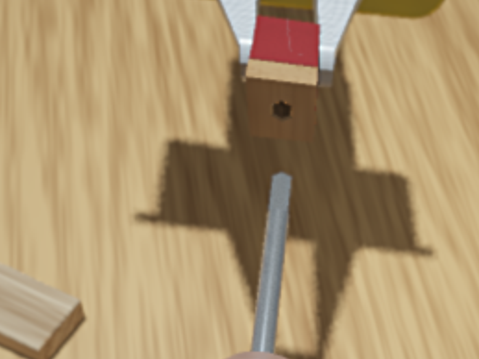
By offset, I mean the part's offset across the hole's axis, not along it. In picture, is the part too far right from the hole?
Yes
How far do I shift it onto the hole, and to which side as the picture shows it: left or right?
1.9 mm to the left
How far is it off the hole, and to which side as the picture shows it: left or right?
1.9 mm to the right
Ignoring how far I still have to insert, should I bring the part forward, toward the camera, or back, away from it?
I should bring it back.
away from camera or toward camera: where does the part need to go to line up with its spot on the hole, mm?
away from camera, 3.7 mm
